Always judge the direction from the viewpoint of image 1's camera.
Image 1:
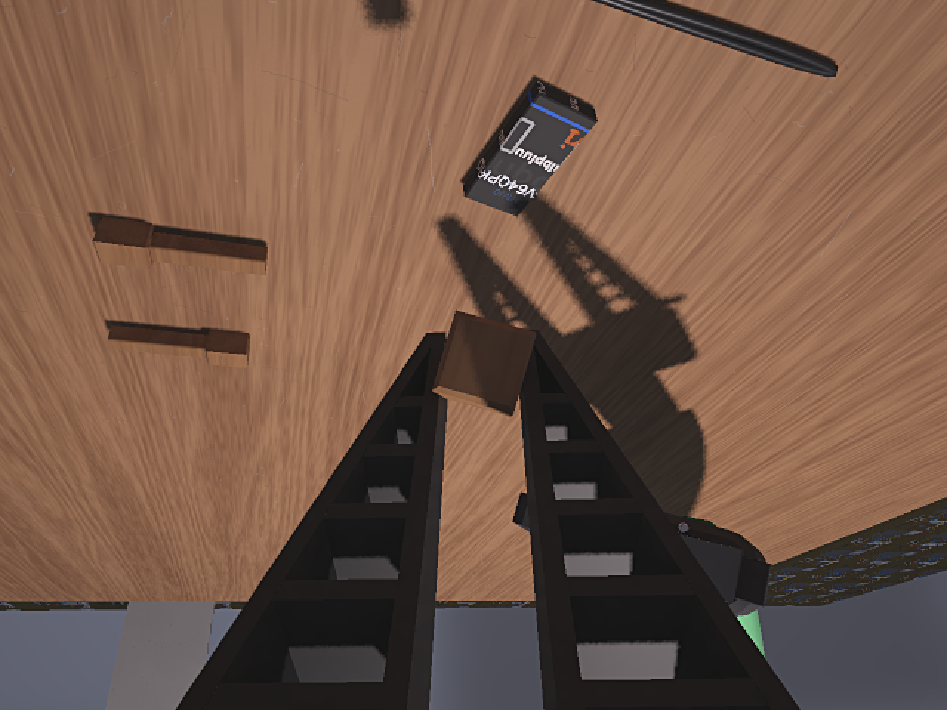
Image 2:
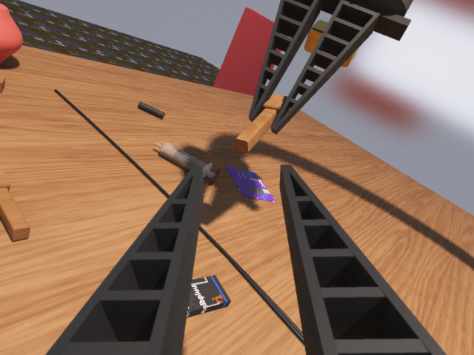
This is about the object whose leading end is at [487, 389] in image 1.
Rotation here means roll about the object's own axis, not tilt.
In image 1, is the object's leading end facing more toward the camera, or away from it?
Away
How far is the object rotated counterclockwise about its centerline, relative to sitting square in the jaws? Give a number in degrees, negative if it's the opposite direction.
-17.4
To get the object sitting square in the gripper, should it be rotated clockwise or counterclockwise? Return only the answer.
Counterclockwise
